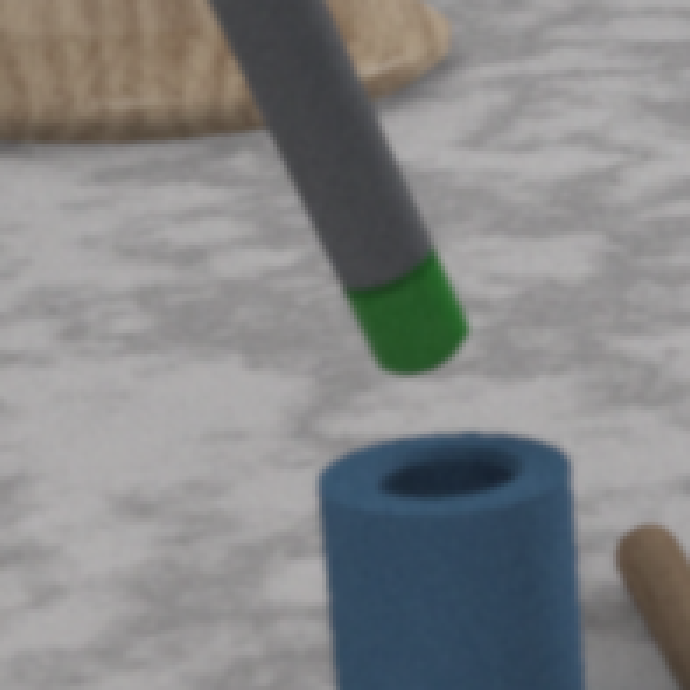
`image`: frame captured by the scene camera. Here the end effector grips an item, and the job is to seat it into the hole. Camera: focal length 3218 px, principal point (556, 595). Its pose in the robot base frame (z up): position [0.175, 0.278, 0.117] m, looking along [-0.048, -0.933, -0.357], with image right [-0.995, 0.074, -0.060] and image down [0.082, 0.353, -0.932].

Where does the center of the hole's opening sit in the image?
(444, 471)

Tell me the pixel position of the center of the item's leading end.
(427, 354)

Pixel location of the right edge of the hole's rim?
(512, 466)

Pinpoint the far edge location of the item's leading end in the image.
(424, 338)

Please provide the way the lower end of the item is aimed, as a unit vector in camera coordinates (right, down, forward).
[0.35, 0.79, 0.50]

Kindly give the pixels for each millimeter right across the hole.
11.8

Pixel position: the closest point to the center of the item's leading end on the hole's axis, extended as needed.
(434, 351)

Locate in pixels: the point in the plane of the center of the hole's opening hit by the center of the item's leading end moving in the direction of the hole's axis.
(437, 475)

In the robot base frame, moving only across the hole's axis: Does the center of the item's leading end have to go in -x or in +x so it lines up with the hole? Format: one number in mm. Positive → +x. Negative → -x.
-0.6

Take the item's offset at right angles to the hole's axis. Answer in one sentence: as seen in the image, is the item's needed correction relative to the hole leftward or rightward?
Its needed correction is rightward.

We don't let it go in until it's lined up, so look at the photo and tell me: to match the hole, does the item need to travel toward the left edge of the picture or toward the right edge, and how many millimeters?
Toward the right edge, 0.6 mm

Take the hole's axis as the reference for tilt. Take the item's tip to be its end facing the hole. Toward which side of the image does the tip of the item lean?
Right

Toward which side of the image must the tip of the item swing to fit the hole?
Left

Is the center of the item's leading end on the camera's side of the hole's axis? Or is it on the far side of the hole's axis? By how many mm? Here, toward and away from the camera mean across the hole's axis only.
Camera's side, 0.8 mm

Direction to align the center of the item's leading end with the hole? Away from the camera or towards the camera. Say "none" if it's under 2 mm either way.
none

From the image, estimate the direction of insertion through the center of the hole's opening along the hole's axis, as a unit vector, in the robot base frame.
[0.00, 0.00, -1.00]

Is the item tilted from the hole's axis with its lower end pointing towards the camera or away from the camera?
Away

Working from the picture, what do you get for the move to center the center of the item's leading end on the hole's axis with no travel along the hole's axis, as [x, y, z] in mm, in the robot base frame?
[-0.6, -0.8, 0.0]

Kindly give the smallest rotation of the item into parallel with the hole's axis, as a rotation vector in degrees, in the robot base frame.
[10, -18, 0]
